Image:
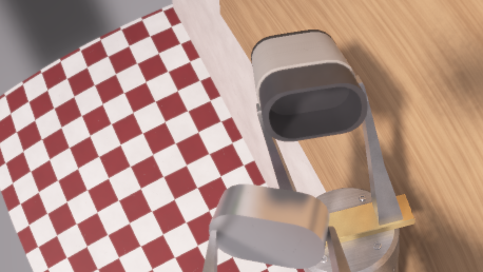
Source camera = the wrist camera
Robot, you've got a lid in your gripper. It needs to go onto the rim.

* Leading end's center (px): (274, 211)
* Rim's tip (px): (316, 113)
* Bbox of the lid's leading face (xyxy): [221, 183, 329, 237]
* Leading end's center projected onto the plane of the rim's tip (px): (270, 182)
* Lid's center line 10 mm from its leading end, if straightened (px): (277, 230)
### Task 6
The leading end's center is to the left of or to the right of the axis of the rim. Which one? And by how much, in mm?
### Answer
24.5 mm left
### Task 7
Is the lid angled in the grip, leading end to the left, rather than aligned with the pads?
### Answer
No
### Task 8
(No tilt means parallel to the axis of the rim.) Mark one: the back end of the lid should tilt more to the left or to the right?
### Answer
right
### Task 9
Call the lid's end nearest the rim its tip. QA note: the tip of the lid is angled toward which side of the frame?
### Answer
Right
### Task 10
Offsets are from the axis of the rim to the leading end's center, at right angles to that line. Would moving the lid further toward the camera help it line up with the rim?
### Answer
Yes
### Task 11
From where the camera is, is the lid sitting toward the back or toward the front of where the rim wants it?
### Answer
back
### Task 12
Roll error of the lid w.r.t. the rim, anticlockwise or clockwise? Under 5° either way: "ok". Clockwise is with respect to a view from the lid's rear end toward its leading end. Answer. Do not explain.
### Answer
Clockwise
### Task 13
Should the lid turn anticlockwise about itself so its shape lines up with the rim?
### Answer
Yes
